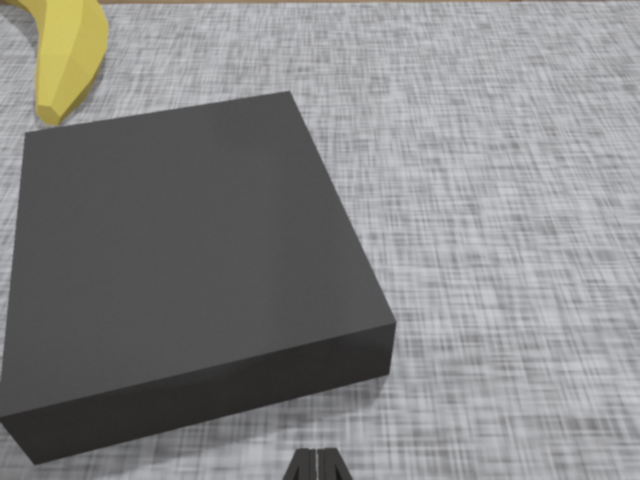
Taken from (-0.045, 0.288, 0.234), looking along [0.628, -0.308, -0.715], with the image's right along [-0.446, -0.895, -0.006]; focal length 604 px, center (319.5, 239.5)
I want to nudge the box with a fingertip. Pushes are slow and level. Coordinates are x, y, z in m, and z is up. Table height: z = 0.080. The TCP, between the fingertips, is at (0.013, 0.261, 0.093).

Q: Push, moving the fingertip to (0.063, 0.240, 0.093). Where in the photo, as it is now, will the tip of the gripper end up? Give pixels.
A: (307, 286)

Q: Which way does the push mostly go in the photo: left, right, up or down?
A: up

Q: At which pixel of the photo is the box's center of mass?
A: (187, 240)

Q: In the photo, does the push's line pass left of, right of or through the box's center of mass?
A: Right of it

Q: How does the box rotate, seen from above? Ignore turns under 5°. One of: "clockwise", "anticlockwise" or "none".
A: anticlockwise

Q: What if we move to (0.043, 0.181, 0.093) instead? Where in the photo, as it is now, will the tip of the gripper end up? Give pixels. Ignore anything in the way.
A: (504, 264)

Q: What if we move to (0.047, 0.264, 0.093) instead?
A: (251, 354)
